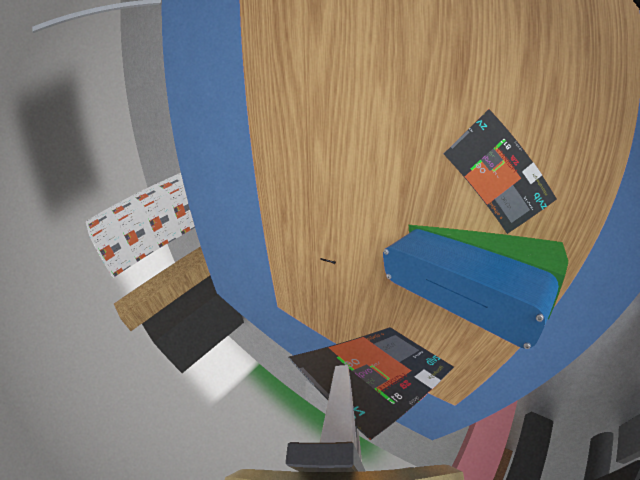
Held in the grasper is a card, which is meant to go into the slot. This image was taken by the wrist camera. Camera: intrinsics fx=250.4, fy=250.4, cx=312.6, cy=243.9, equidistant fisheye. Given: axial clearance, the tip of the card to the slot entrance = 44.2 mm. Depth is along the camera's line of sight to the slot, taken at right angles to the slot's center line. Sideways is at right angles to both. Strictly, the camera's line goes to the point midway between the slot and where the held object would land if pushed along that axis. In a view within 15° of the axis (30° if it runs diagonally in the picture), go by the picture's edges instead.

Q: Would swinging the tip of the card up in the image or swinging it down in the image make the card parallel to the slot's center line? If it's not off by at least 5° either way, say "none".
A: Up
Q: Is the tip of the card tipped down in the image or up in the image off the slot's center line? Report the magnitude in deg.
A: Down, 7°
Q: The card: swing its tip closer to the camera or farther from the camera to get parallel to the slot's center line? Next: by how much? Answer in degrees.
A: Closer, 31°
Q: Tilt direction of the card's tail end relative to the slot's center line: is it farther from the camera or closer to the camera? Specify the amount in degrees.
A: Closer, 31°
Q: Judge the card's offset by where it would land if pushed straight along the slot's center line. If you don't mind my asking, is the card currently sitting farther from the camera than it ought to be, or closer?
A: farther
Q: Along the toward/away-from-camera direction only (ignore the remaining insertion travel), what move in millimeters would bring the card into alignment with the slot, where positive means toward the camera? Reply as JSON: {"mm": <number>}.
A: {"mm": 11.6}
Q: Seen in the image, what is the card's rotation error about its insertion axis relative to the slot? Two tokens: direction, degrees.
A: clockwise 4
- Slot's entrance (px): [455, 292]
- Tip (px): [420, 346]
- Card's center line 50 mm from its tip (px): [376, 371]
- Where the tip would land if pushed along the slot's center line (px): [457, 309]
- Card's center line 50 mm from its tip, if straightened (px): [362, 395]
